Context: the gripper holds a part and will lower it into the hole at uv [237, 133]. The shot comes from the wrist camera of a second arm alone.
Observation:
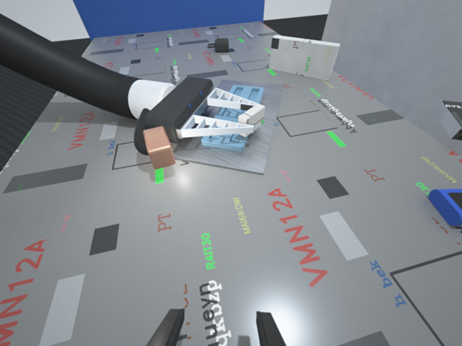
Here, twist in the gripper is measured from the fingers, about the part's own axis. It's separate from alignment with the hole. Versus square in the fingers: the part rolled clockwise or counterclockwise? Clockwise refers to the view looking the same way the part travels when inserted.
clockwise
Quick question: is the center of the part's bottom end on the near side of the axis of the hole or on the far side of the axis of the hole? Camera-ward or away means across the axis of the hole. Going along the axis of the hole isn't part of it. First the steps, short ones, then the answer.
Leading end at (251, 128), hole at (237, 133)
Gap along the axis ≈ 2.0 mm
Pushed straight in, it lands at (251, 130)
Its miss has a component of 3.1 px to the far side
Scale that way ≈ 0.46 px/mm
Offset = 3.1 / 0.46 = 6.7 mm
Final answer: far side
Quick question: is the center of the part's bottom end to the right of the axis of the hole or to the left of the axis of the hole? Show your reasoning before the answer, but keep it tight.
Leading end at (251, 128), hole at (237, 133)
Gap along the axis ≈ 2.0 mm
Pushed straight in, it lands at (251, 130)
Its miss has a component of 13.2 px right
Scale that way ≈ 0.77 px/mm
Offset = 13.2 / 0.77 = 17.1 mm
Final answer: right
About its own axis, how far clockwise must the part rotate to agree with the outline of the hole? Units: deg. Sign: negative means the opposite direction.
-26
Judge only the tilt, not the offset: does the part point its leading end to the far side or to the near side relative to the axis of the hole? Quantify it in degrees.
0°
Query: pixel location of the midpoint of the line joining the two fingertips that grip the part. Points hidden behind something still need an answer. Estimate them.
(258, 118)
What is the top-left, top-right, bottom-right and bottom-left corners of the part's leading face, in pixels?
(239, 134), (256, 121), (262, 123), (245, 137)
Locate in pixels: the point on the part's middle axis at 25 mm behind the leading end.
(252, 111)
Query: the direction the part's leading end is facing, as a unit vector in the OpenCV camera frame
[0.03, 0.68, 0.74]
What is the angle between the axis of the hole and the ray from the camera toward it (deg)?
54°
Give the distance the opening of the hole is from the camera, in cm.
27.6 cm
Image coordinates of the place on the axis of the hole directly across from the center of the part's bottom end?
(237, 131)
